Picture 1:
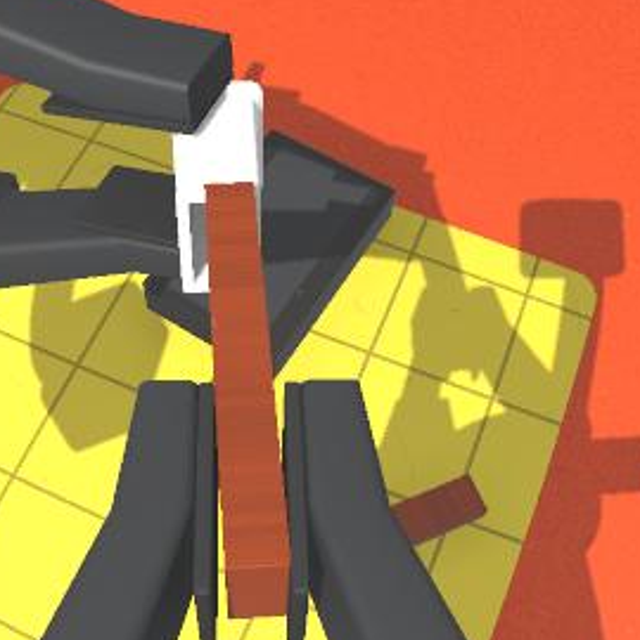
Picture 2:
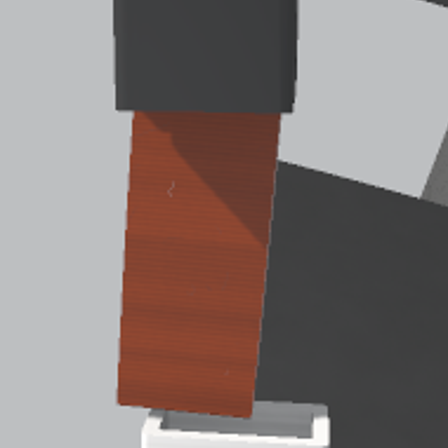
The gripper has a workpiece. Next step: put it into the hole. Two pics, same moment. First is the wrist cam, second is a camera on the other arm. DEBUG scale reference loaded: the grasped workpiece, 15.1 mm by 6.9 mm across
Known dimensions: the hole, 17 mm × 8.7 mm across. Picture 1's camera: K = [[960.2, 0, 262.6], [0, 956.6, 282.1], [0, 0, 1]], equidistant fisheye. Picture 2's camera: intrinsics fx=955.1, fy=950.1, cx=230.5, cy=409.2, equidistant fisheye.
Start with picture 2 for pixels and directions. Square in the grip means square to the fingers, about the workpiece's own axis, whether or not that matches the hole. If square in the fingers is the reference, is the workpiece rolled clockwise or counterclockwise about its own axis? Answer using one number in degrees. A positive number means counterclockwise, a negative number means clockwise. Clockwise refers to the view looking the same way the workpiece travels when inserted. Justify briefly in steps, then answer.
Across its tip, its midline runs from [122, 395] to [252, 408]
Square in the fingers, that would run from [122, 395] to [252, 408]
So it's rolled about 0°
Answer: 0
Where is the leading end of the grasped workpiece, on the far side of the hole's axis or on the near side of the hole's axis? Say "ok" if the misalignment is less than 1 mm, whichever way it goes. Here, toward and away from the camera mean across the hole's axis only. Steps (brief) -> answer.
Picture 2: tip at [187, 402], hole at [238, 419]
Picture 1: tip at [229, 219], hole at [220, 244]
Let g be the gap along the axis, d the offset away from picture 2's camera, and s the offset to the right in picture 2
s ≈ -5.9 mm
In picture 2 it looks 1.7 mm out along the axis: 0.92 g + 0.38 d + 0.01 s = 1.7
In picture 1 it looks 1.5 mm across the axis (right is positive): 1.0 d + 0.09 s = 1.5
Solving: g = 1.1 mm, d = 2.0 mm
Answer: Far side
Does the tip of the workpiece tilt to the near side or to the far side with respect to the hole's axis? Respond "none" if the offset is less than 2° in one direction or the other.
none
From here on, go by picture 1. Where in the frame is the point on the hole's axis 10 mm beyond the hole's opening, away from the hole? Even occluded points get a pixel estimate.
[221, 293]
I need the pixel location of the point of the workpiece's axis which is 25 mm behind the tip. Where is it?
[239, 359]
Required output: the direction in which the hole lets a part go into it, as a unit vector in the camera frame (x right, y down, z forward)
[-0.05, -0.72, 0.69]
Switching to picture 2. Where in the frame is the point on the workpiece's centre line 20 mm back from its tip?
[199, 230]
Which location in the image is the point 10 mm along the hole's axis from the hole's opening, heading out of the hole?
[241, 335]
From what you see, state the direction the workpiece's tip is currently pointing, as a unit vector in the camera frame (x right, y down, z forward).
[-0.08, 0.93, 0.35]
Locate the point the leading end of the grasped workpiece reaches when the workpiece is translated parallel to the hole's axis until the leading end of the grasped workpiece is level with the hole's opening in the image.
[186, 411]
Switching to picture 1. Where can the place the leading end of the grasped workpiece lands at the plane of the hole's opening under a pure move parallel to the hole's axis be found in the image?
[229, 214]
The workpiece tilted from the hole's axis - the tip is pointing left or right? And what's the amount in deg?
2° left
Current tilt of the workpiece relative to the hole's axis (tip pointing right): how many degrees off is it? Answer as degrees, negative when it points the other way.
-2
